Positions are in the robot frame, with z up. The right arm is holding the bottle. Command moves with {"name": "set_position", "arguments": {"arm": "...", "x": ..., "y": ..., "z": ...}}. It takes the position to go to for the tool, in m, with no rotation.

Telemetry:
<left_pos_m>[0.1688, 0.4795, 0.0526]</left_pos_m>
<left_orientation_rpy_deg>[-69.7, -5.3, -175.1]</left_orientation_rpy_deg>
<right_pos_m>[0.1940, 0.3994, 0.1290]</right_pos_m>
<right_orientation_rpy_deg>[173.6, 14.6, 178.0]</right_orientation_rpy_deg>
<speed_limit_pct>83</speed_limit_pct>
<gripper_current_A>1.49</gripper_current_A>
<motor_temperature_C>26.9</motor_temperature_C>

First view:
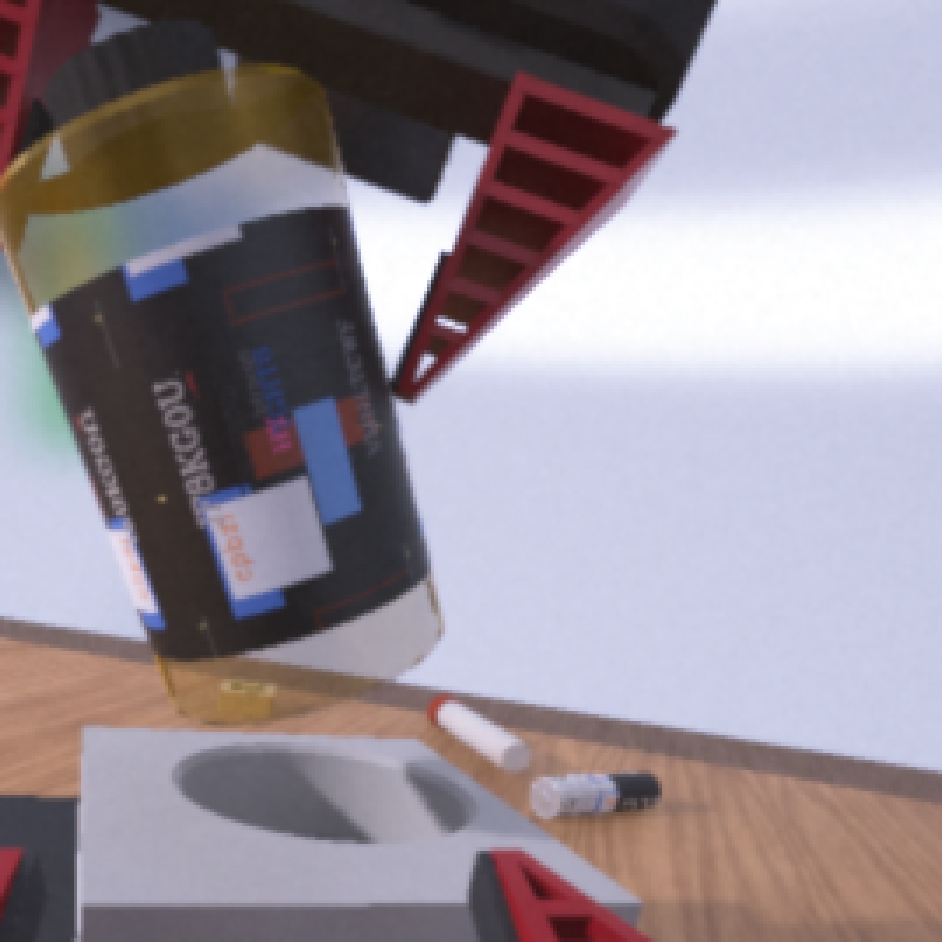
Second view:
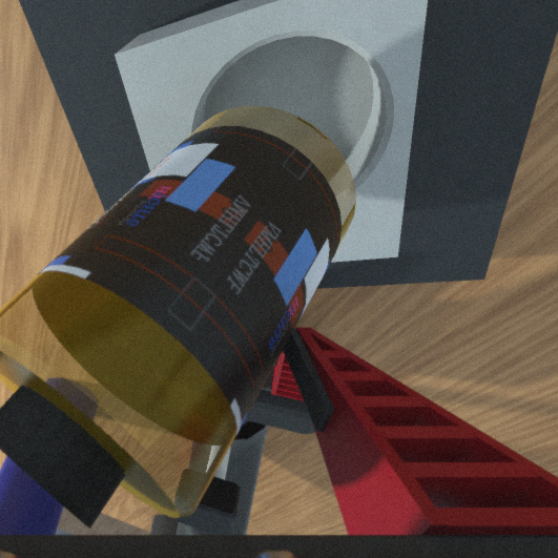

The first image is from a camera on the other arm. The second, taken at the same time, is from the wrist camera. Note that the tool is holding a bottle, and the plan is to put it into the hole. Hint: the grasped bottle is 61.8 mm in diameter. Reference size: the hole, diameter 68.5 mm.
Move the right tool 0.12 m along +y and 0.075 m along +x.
{"name": "set_position", "arguments": {"arm": "right", "x": 0.2690, "y": 0.5194, "z": 0.1290}}
